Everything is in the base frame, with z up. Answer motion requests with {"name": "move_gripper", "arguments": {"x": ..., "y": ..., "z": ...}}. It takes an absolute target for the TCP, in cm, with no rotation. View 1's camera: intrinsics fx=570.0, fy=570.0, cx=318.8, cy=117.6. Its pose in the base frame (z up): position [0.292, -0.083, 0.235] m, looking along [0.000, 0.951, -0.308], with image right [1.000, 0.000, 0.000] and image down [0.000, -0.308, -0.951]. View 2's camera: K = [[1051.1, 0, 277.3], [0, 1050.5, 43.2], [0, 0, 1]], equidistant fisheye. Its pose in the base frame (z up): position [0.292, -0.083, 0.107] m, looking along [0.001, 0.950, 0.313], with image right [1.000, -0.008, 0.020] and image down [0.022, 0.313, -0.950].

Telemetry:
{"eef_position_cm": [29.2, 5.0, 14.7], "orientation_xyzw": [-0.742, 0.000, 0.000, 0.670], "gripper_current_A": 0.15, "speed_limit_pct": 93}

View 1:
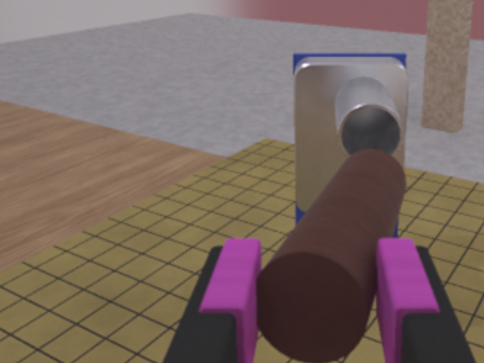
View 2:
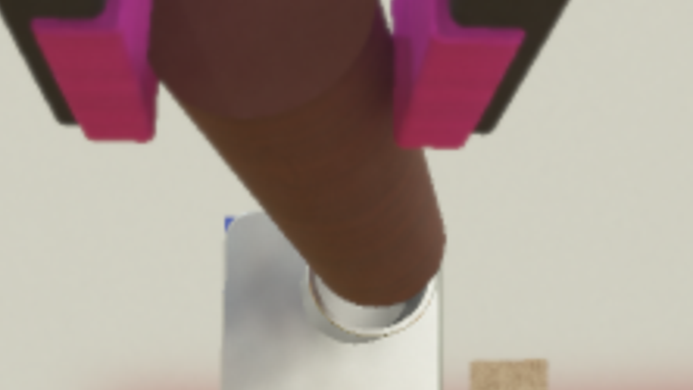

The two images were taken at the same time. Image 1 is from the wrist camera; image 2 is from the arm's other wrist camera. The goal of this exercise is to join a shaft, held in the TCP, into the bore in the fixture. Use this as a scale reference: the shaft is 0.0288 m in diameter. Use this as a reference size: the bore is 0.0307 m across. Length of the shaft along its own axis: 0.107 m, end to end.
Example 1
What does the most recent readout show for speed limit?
93%

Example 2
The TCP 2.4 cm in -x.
{"name": "move_gripper", "arguments": {"x": 26.8, "y": 5.0, "z": 14.7}}
